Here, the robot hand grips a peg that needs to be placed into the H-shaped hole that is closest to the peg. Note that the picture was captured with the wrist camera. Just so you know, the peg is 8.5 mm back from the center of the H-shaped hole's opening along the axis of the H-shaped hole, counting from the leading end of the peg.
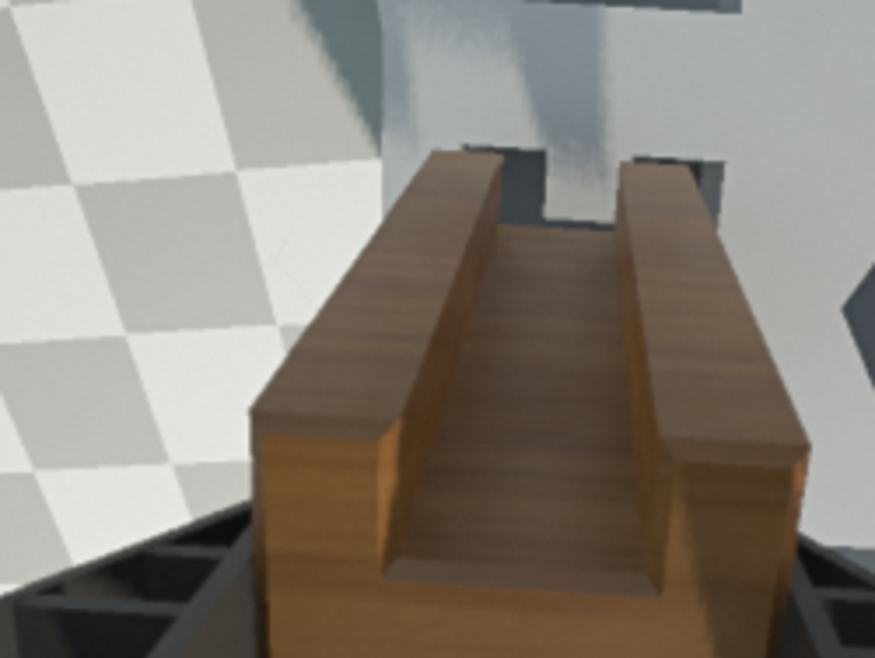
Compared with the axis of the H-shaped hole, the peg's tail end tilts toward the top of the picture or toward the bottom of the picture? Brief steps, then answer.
Tip at (552, 283)
50 mm back along its center line: (543, 382)
If it were straight, that would be at (534, 344)
The difference has a component of 38.1 px toward the bottom of the picture
At about 8.53 px/mm, that's 38.1 / 8.53 = 4.5 mm
Its tail end leans asin(4.5 / 50) = 5° that way, so its tip points toward the top of the picture
Answer: Down
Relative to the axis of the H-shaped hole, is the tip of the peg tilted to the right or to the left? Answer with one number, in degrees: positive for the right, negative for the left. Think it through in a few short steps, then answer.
Tip at (552, 283)
50 mm back along its center line: (543, 382)
If it were straight, that would be at (534, 344)
The difference has a component of 8.5 px to the right
At about 8.53 px/mm, that's 8.5 / 8.53 = 1.0 mm
Its tail end leans asin(1.0 / 50) = 1° that way, so its tip points to the left
Answer: -1
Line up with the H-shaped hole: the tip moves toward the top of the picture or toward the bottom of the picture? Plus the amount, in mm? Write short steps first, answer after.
Tip at (552, 283), H-shaped hole at (580, 290)
Gap along the axis ≈ 8.5 mm
Pushed straight in, it lands at (554, 276)
Its miss has a component of 13.9 px toward the top of the picture
Scale that way ≈ 6.5 px/mm
Offset = 13.9 / 6.5 = 2.1 mm
Answer: Down, 2.1 mm
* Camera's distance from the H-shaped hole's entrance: 21.7 cm
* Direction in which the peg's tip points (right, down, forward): [0.03, -0.46, 0.89]
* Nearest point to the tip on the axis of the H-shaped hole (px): (579, 298)
